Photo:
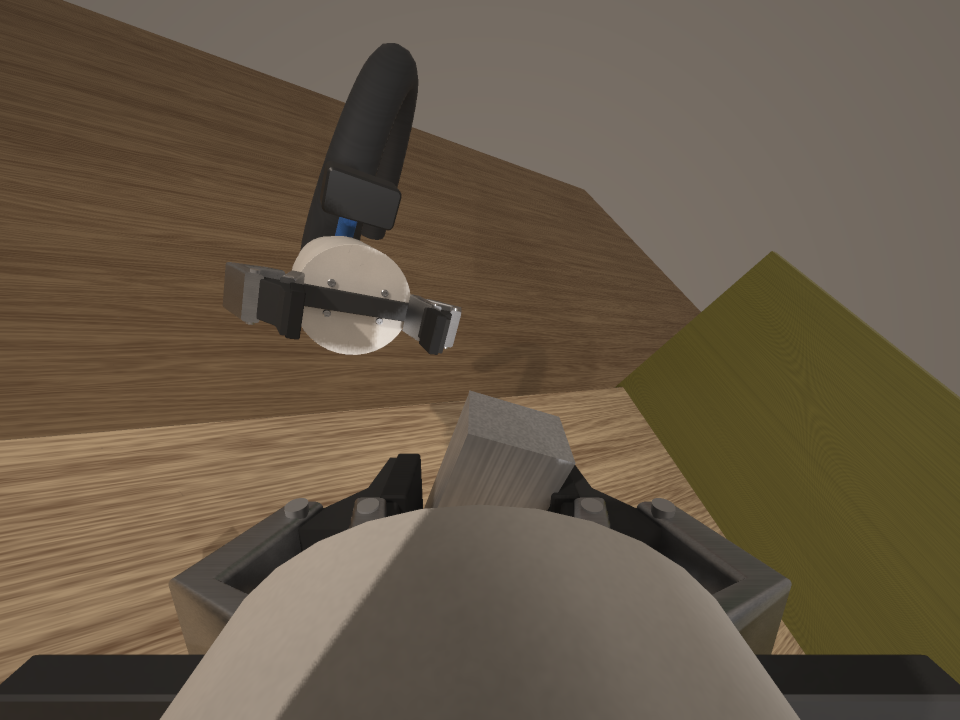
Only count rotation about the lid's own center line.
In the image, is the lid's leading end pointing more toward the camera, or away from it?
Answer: away
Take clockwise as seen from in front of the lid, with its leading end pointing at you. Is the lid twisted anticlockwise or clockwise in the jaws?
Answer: anticlockwise
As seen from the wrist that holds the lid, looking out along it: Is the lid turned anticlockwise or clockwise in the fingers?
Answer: clockwise
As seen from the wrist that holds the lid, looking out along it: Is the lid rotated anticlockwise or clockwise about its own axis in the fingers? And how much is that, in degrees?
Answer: 19° clockwise
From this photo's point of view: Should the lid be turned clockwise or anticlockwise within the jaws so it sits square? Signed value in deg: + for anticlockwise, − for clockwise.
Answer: 19
